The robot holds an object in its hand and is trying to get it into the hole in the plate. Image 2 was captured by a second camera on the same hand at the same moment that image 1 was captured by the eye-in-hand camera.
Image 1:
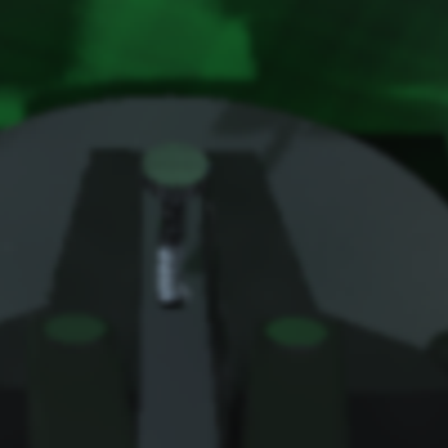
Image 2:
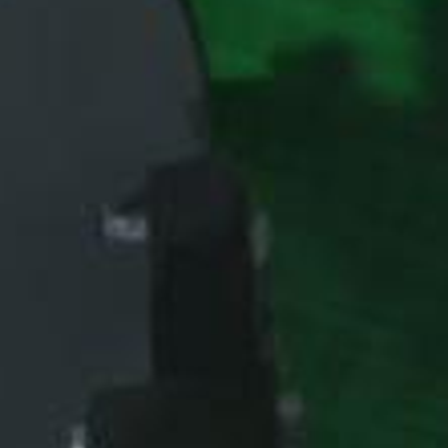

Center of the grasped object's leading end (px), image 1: (169, 292)
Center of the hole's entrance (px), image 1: (173, 296)
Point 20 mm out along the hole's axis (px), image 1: (178, 177)
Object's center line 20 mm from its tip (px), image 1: (175, 168)
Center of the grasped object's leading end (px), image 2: (111, 227)
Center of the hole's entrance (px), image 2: (103, 224)
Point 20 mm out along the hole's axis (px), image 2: (244, 236)
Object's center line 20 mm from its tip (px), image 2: (256, 238)
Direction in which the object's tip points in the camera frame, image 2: [-0.90, 0.02, 0.43]
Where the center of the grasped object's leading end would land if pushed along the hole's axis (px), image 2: (100, 226)
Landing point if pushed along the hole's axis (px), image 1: (169, 302)
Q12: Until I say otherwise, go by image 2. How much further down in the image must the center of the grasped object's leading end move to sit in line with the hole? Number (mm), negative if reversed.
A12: 0
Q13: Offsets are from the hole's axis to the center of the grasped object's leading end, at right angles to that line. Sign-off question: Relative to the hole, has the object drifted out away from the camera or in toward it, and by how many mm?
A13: In toward the camera, 1 mm
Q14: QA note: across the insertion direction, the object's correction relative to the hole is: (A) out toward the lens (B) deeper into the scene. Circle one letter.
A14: B
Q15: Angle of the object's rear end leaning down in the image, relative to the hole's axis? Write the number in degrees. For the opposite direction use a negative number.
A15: -0.9
